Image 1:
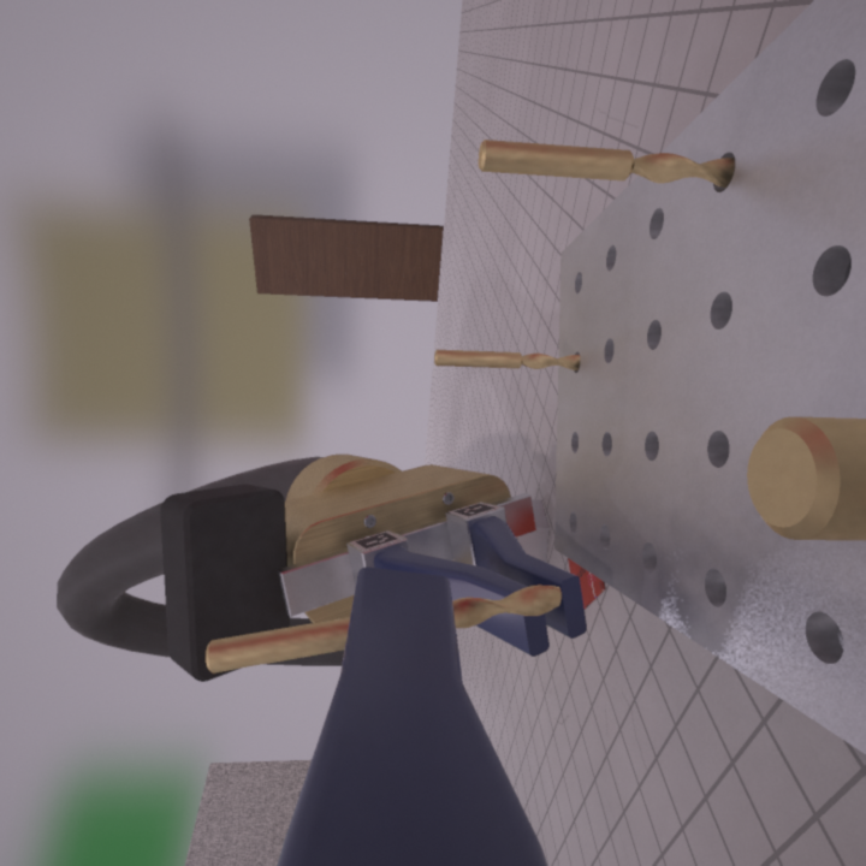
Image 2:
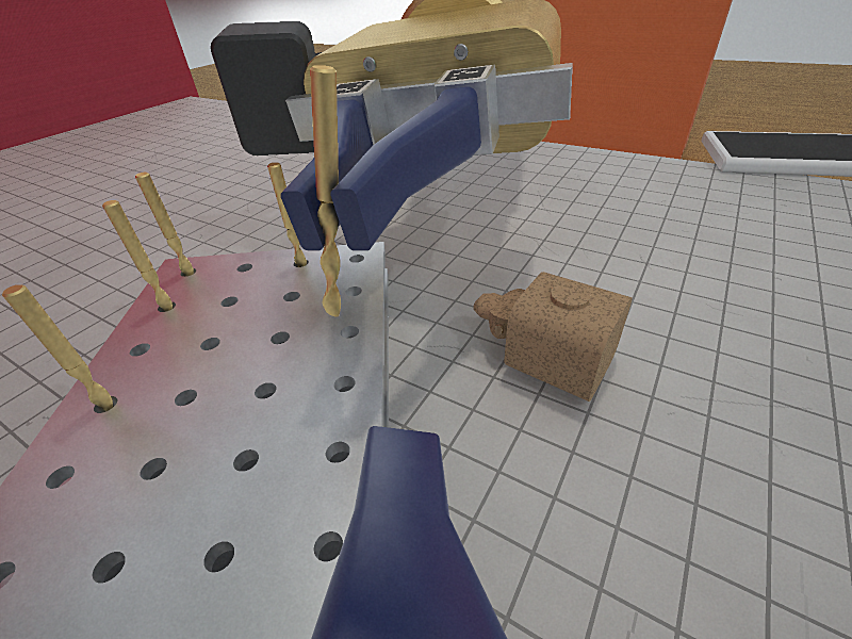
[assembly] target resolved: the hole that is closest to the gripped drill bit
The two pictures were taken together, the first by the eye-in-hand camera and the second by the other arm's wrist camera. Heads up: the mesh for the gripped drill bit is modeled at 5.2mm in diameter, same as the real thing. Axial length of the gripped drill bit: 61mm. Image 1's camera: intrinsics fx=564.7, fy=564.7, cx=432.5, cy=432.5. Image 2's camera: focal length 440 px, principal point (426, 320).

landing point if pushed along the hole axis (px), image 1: (714, 595)
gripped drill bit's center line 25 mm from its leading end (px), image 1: (422, 620)
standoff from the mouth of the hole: 30 mm
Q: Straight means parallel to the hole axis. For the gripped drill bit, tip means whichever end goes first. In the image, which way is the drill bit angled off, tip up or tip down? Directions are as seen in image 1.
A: Tip up
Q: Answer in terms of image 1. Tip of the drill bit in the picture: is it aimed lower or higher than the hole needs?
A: higher
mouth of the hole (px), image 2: (344, 383)
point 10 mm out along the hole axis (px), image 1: (663, 587)
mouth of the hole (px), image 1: (715, 587)
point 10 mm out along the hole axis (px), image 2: (339, 362)
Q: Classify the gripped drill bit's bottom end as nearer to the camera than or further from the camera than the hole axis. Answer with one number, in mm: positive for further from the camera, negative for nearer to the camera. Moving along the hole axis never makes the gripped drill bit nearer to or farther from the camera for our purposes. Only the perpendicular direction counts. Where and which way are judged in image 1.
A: 0
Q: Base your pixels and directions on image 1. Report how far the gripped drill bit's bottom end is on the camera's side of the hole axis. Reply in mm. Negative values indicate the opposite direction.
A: 0
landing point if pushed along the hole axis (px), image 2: (349, 383)
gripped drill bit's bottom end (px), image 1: (558, 596)
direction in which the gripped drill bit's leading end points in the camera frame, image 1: [0.98, -0.13, 0.11]
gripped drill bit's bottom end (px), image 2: (331, 312)
